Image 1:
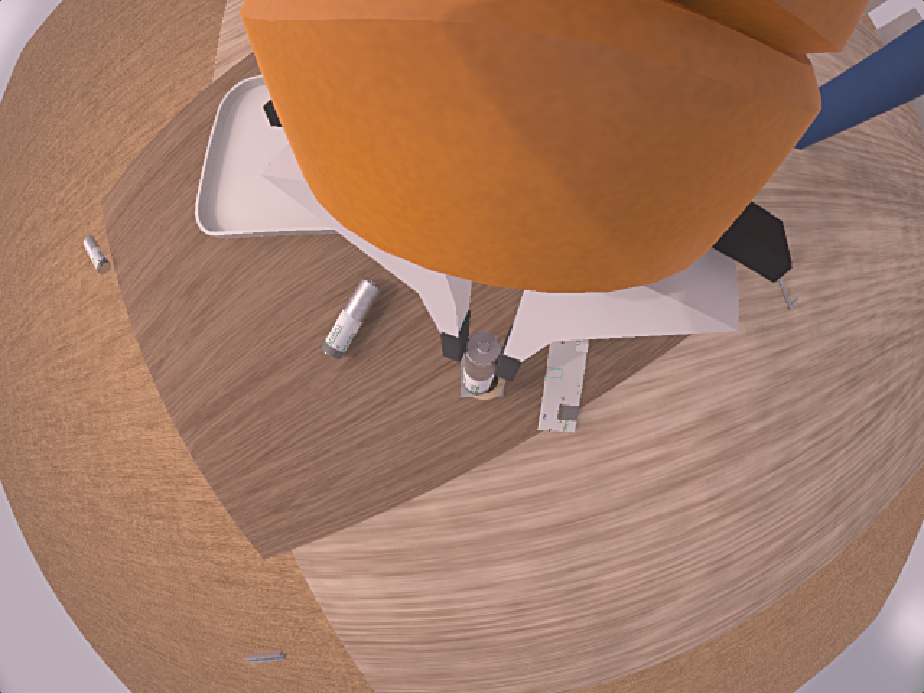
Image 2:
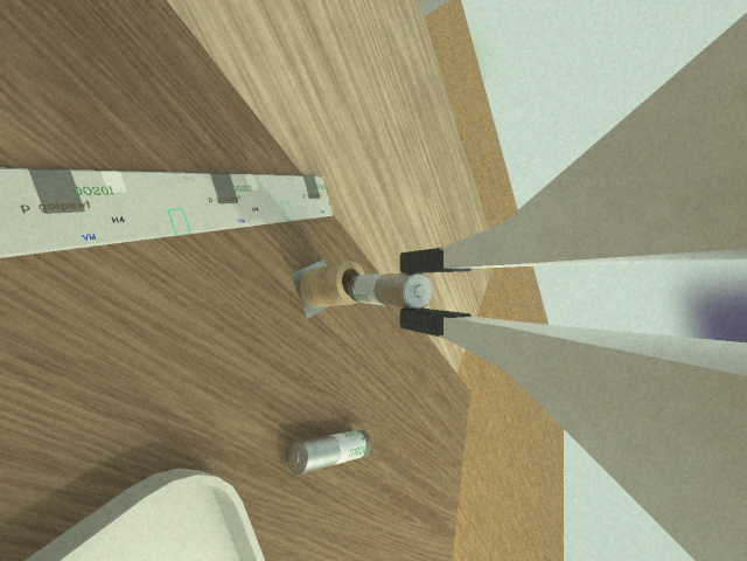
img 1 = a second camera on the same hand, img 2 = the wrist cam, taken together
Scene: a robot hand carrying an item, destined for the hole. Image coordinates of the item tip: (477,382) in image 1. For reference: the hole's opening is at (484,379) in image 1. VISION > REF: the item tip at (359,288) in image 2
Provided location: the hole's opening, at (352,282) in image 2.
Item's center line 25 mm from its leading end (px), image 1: (479,367)
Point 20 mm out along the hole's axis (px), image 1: (487,382)
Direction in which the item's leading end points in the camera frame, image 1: [-0.01, 0.36, 0.93]
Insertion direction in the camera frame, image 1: [0.01, 0.01, 1.00]
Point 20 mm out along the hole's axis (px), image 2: (382,277)
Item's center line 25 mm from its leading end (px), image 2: (385,289)
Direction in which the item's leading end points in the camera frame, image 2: [-0.49, 0.00, 0.87]
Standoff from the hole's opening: 2.4 mm
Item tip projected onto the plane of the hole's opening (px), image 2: (356,288)
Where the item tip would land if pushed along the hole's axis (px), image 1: (476,381)
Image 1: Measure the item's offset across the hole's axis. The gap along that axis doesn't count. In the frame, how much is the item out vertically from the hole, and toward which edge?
1.3 mm, toward the bottom edge
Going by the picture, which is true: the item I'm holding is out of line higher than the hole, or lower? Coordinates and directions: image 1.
lower
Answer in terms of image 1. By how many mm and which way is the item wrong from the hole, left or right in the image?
4.1 mm left
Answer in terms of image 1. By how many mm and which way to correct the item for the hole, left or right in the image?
4.1 mm right
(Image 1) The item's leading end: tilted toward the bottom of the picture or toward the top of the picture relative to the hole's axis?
Down
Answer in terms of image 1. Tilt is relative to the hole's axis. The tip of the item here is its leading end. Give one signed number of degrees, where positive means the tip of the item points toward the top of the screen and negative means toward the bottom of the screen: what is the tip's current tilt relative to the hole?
-21
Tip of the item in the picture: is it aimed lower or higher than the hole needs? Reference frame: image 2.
higher
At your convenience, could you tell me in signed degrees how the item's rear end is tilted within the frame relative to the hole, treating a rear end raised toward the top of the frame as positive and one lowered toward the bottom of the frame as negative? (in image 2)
-4°
